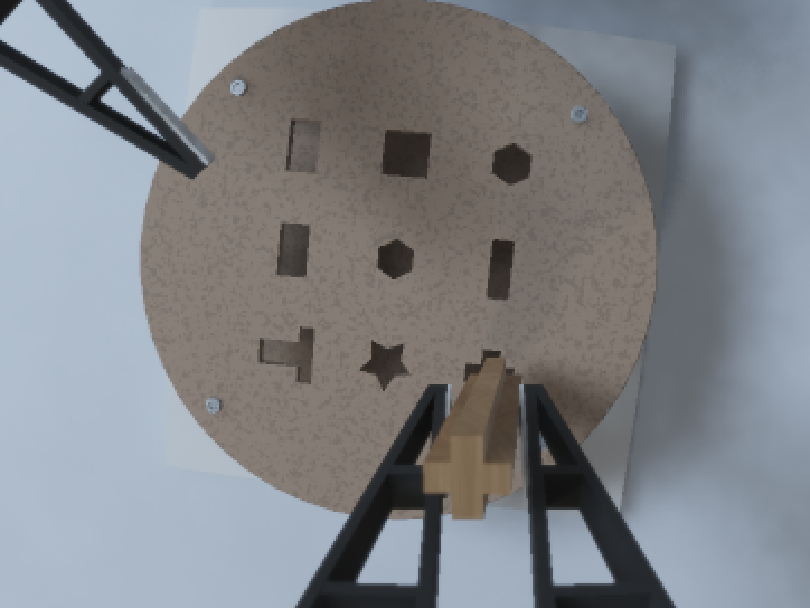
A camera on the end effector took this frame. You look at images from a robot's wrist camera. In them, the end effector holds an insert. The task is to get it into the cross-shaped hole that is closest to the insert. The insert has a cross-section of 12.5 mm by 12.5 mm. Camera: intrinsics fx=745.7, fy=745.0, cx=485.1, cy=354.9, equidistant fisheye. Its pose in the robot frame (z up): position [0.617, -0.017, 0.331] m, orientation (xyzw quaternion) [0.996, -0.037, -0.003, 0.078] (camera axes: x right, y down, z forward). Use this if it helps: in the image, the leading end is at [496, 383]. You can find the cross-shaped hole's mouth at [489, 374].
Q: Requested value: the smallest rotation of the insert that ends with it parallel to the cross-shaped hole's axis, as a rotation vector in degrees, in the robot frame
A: [1, 4, 0]
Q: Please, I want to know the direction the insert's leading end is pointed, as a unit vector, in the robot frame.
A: [0.07, -0.02, -1.00]
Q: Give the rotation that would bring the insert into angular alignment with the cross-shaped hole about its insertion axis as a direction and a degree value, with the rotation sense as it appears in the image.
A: clockwise 6 deg
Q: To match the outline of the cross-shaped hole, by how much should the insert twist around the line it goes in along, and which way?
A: Clockwise, 6°.
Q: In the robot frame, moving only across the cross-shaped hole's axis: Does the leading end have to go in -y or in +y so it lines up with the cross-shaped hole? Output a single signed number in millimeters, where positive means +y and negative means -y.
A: 0
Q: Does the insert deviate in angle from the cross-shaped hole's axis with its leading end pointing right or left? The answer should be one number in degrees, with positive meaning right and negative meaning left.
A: 4
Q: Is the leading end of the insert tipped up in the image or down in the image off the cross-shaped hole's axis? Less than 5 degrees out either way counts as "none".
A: none
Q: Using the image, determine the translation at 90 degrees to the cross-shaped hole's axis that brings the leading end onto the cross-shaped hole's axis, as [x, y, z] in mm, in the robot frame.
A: [-1.5, 0.2, 0.0]
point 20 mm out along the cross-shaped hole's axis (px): [489, 391]
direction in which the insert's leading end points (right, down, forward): [0.07, -0.14, 0.99]
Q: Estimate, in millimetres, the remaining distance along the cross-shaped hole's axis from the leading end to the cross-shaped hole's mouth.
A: Hard to tell when looking along the axis: probably 6 to 26 mm. A look from the side would settle it.
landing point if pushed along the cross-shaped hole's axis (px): [495, 375]
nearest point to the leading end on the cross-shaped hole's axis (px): [489, 383]
